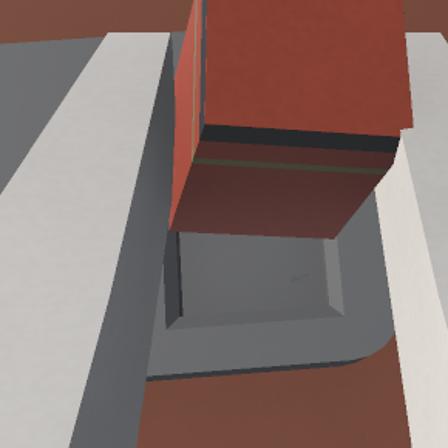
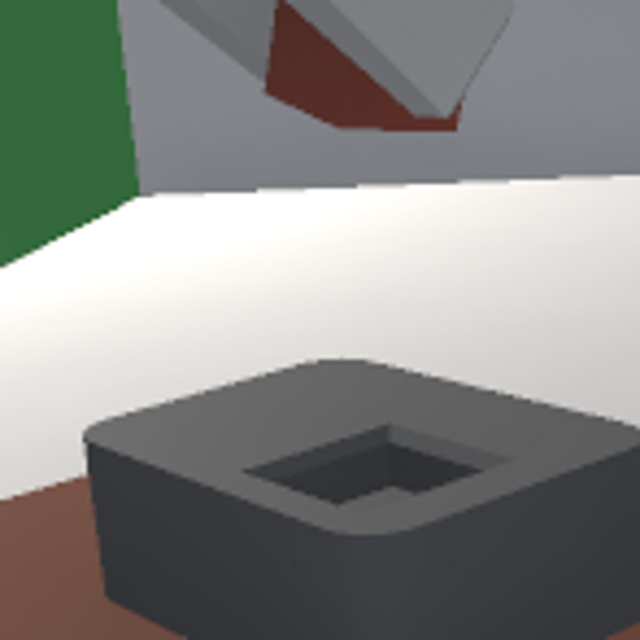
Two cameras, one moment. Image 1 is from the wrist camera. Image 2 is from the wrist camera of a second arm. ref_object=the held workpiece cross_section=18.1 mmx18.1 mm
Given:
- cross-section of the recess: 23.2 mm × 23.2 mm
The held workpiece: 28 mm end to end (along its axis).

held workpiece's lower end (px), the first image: (252, 157)
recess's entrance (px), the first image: (249, 233)
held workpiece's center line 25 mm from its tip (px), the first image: (300, 53)
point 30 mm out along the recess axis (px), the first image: (244, 196)
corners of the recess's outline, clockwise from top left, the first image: (172, 166), (316, 156), (330, 303), (178, 315)
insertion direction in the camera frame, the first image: [0.00, 0.33, 0.95]
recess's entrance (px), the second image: (376, 465)
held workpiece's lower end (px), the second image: (359, 112)
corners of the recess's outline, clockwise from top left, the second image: (260, 470), (387, 429), (496, 460), (364, 506)
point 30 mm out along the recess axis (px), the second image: (359, 250)
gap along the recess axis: 47.8 mm
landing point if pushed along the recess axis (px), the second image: (387, 466)
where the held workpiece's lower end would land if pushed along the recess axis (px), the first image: (257, 228)
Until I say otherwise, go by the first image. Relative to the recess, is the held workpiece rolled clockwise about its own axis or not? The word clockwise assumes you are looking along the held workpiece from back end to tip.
yes
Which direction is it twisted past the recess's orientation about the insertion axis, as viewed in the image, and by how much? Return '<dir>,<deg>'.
clockwise,4
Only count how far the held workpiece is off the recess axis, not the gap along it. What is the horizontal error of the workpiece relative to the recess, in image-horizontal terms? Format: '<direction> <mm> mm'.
right 1.2 mm
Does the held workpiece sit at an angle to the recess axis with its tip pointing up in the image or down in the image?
down
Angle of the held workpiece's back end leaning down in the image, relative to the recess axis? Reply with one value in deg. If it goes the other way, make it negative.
-9
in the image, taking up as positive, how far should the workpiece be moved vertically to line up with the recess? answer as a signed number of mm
-0.9 mm
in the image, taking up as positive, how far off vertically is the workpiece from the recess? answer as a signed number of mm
+0.9 mm
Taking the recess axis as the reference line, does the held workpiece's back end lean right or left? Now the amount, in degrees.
right, 11°
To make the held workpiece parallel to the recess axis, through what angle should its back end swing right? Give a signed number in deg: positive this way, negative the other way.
-11
